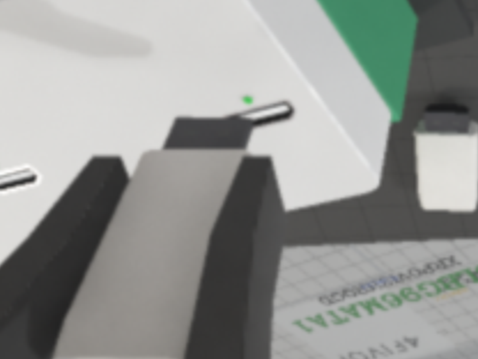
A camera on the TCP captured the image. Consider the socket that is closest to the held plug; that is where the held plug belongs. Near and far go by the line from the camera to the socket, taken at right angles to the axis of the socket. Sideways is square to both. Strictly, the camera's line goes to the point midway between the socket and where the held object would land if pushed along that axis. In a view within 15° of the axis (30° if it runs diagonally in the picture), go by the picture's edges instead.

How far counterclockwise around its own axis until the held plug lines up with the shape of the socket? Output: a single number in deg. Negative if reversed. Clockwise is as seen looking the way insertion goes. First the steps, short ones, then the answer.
Across its tip, its midline runs from [179, 124] to [254, 124]
Matched to the socket, that would run from [184, 132] to [249, 115]
So it's rolled about 19° clockwise
Final answer: 19
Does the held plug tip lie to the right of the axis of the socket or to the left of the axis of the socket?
left
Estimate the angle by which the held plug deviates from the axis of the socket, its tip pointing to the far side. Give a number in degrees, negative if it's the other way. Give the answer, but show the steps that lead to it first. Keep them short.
Tip at [216, 124]
30 mm back along its center line: [163, 262]
If it were straight, that would be at [163, 262]
The difference has a component of 0.2 px to the far side
At about 3.33 px/mm, that's 0.2 / 3.33 = 0.1 mm
Its back end leans asin(0.1 / 30) = 0° that way
Final answer: 0
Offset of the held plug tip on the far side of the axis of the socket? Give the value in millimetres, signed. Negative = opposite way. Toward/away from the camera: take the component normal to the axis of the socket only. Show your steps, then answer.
Tip at [216, 124], socket at [262, 116]
Gap along the axis ≈ 10.6 mm
Pushed straight in, it lands at [232, 84]
Its miss has a component of 21.8 px to the near side
Scale that way ≈ 3.33 px/mm
Offset = 21.8 / 3.33 = 6.5 mm
Final answer: -6.5
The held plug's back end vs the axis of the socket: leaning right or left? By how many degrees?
0°
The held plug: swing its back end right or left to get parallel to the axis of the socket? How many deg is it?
0°
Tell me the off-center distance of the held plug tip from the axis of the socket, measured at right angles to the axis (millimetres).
10.0
